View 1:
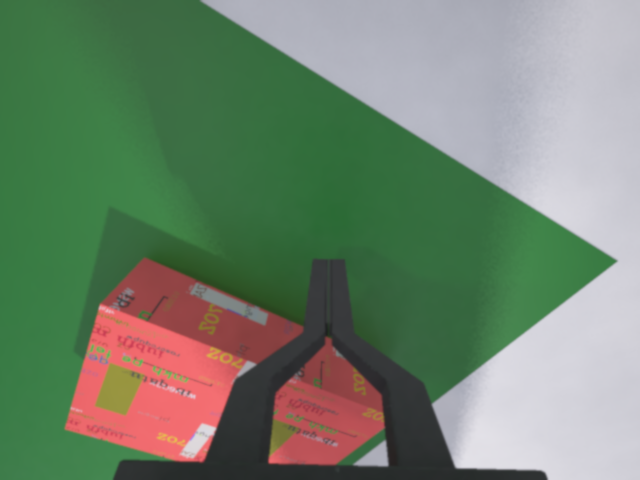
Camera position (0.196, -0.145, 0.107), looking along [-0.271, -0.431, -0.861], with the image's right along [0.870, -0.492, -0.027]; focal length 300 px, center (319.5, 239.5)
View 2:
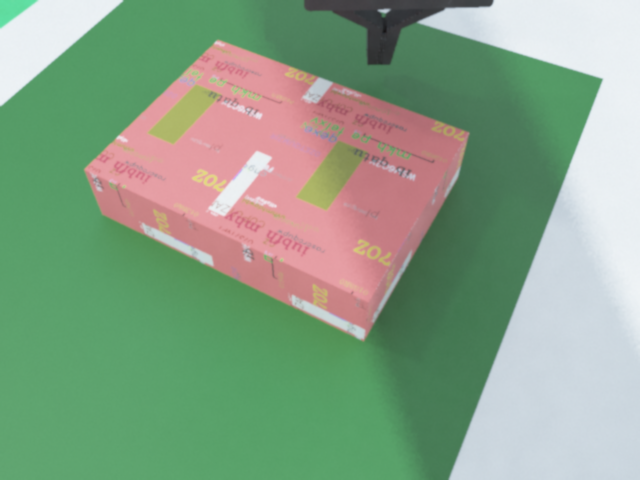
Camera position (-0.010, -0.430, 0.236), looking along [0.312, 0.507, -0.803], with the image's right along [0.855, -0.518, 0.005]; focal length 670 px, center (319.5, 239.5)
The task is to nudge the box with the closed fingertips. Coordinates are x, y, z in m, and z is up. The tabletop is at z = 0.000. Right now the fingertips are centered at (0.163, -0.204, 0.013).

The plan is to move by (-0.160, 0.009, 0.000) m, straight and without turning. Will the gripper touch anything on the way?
Yes

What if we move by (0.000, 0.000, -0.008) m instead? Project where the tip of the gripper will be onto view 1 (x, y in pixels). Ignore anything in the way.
(328, 256)

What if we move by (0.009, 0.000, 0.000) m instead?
(348, 258)
